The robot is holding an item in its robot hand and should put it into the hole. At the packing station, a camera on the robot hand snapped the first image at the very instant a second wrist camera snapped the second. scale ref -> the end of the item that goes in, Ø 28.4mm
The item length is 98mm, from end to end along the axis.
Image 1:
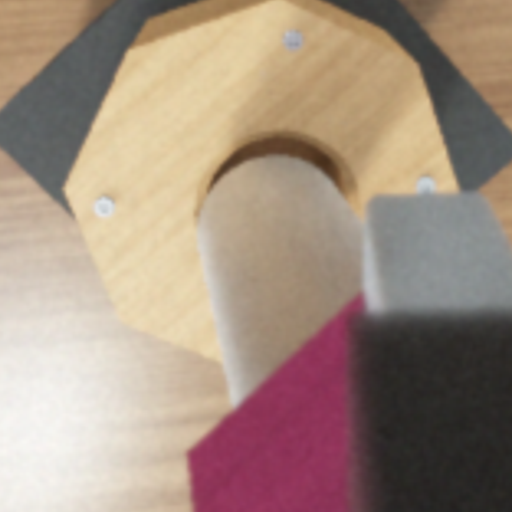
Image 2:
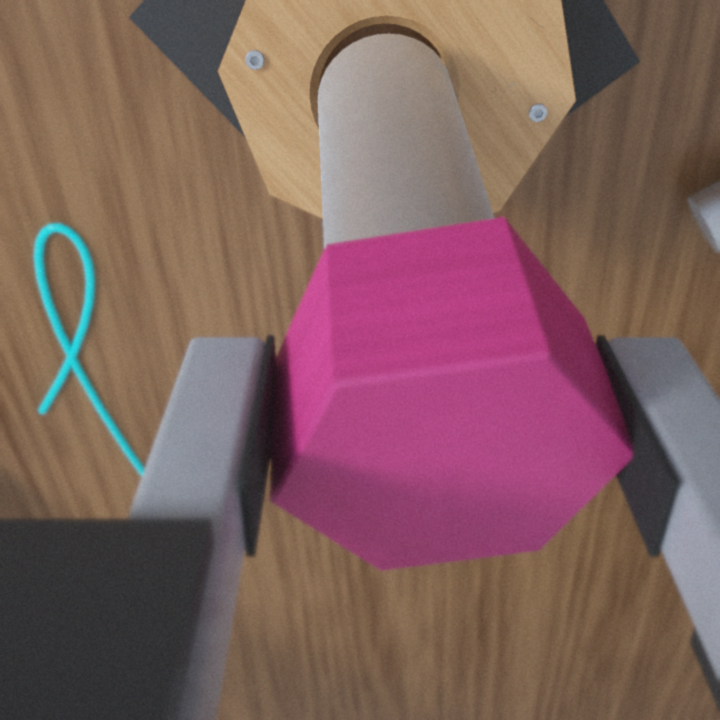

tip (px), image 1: (272, 228)
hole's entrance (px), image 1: (278, 210)
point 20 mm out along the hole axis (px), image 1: (283, 255)
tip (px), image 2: (385, 101)
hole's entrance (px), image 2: (384, 95)
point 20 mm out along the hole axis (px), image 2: (389, 129)
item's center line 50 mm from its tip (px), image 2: (410, 243)
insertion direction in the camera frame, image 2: [-0.02, -0.61, 0.79]
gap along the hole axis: 0.0080 m
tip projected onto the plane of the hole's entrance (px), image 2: (383, 89)
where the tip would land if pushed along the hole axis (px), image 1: (270, 211)

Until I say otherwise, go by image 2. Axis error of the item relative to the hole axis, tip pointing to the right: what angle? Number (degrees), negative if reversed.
-0.9

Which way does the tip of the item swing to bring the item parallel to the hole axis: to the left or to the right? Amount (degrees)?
right, 0.9°

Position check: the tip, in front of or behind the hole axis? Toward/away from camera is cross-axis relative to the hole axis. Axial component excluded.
in front

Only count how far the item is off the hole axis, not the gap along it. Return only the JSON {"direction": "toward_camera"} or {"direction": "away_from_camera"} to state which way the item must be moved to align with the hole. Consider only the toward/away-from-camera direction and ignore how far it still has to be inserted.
{"direction": "away_from_camera"}

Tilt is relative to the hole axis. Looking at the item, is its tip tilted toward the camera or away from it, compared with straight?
toward

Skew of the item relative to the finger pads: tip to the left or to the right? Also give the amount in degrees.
left, 3.4°
